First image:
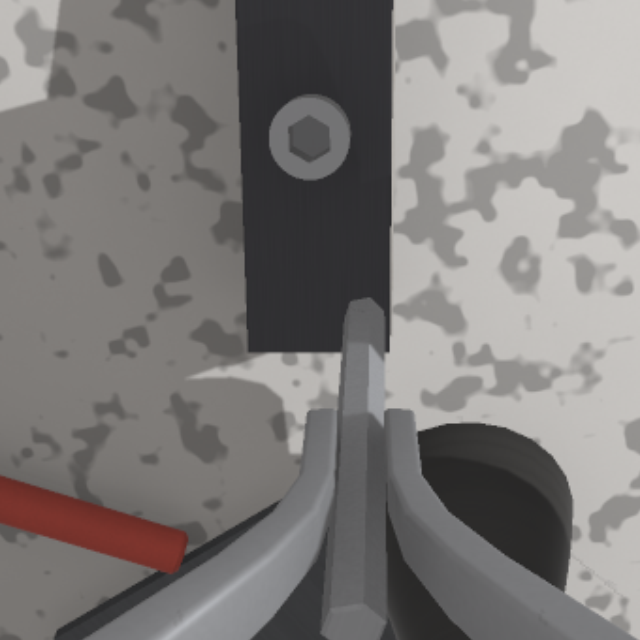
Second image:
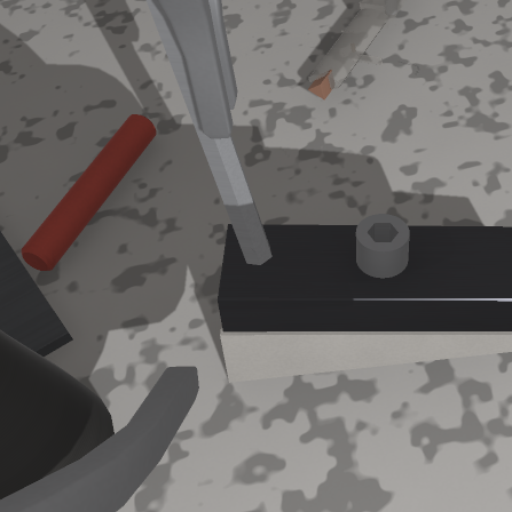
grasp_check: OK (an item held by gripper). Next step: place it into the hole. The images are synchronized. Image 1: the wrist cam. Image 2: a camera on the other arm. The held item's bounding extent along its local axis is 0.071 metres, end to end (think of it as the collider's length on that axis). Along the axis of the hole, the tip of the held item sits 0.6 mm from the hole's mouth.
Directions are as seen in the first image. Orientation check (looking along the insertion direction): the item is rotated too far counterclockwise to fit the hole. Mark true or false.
False
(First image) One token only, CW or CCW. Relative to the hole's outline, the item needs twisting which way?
CCW
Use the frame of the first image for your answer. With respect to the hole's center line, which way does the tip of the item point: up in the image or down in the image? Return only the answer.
up
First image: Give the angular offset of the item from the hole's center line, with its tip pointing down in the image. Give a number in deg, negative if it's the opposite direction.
-9
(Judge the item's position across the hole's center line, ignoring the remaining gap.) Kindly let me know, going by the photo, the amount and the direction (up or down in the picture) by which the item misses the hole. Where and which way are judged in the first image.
Down, 27.2 mm
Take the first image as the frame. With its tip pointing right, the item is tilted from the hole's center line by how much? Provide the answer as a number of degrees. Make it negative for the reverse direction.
1
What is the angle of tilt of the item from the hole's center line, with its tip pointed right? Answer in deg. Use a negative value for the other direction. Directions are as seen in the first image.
1
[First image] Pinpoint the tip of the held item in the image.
(364, 313)
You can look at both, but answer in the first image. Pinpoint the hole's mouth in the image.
(309, 139)
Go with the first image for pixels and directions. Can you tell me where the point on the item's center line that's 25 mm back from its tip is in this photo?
(361, 391)
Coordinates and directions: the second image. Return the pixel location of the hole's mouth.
(382, 232)
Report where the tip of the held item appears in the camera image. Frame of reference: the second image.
(258, 256)
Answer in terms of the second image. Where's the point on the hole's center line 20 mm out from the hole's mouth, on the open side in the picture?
(384, 165)
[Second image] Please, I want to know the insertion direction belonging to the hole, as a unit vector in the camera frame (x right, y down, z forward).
[-0.07, 0.65, 0.76]
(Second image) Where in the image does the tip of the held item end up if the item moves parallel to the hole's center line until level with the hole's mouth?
(259, 258)
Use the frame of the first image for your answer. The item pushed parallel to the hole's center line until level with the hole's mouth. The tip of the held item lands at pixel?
(364, 312)
